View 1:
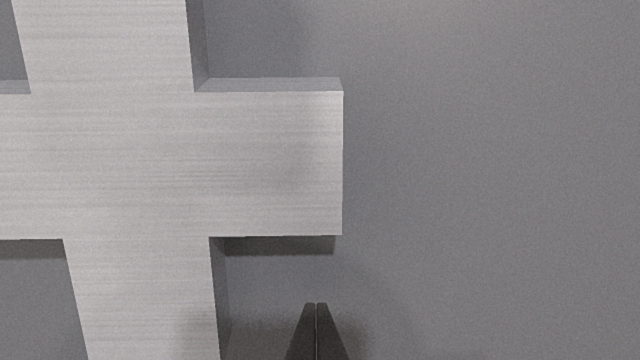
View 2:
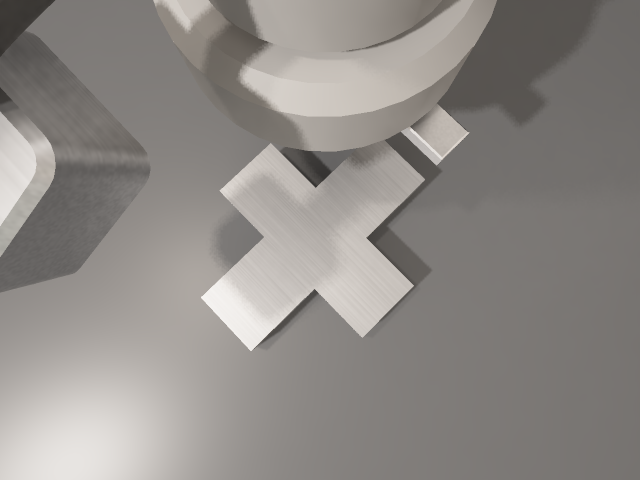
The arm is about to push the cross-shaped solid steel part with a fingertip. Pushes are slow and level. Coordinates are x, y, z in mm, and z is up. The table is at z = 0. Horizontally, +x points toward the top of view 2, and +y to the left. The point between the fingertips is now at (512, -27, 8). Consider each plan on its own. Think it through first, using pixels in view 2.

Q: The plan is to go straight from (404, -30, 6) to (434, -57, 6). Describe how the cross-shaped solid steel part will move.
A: Center of mass: (315, 239)
Path: (331, 372) to (396, 298)
Looking along the push, its line passes 41 mm right of the center of mass.
Pushing on the right turns it counterclockwise.
Answer: It slides, and turns counterclockwise by about 25° (seen from above).

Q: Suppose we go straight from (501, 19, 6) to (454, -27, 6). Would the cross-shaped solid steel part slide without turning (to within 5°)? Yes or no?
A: Center of mass: (315, 239)
Path: (219, 144) to (323, 250)
The line of the push goes through the center of mass.
That leaves almost no lever to turn it.
Answer: Yes

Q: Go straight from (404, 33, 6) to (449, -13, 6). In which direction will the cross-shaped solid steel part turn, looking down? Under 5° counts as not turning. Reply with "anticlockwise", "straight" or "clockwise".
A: Center of mass: (315, 239)
Path: (177, 374) to (291, 263)
The line of the push goes through the center of mass.
That leaves almost no lever to turn it.
Answer: straight

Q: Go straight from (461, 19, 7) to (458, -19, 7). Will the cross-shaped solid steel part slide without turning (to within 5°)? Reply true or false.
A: Center of mass: (315, 239)
Path: (215, 233) to (304, 240)
Looking along the push, its line passes 1 mm right of the center of mass.
That leaves almost no lever to turn it.
Answer: true
